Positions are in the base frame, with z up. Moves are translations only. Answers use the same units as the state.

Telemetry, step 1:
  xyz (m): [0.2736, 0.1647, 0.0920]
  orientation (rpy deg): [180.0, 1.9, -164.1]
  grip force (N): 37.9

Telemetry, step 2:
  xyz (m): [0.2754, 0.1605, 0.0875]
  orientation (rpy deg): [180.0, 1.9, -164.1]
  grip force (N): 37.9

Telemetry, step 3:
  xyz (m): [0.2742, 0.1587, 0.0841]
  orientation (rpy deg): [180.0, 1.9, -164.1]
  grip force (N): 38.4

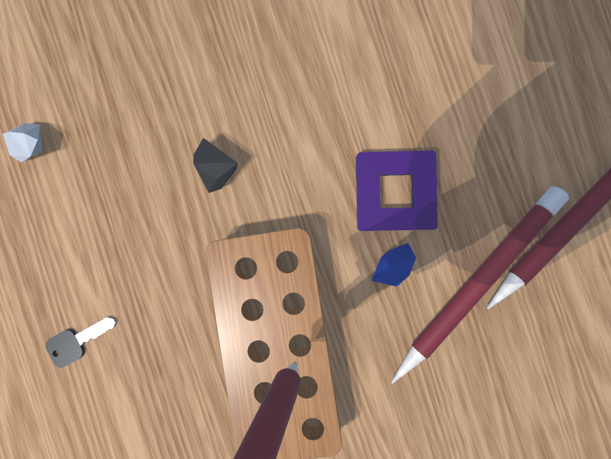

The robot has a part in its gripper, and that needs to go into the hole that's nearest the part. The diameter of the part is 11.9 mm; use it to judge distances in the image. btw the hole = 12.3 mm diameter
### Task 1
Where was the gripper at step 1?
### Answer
[0.2736, 0.1647, 0.0920]

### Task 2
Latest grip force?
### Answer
38.4 N

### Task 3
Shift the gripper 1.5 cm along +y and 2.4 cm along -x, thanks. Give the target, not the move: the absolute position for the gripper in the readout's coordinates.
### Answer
[0.2502, 0.1737, 0.0841]
